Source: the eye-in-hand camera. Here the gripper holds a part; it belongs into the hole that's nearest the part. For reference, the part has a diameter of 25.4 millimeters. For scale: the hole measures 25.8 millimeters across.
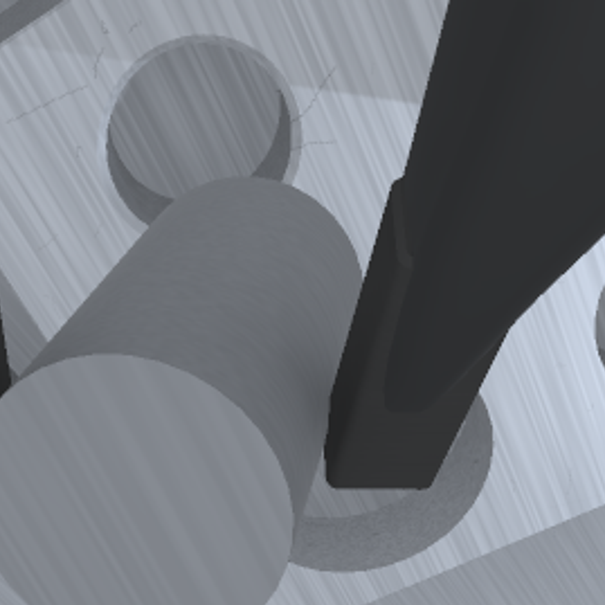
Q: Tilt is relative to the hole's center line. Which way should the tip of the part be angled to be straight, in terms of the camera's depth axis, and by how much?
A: Toward the camera, 7°
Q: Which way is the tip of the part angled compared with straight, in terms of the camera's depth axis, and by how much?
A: Away from the camera, 7°
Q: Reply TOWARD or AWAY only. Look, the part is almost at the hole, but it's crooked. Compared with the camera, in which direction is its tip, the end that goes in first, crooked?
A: AWAY
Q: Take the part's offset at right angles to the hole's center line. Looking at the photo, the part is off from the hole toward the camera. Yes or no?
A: No
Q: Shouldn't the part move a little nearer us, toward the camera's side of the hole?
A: Yes
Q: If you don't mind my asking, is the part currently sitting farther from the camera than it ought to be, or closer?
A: farther
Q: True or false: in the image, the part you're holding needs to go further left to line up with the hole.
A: True
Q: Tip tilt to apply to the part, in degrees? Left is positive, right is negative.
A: +14°
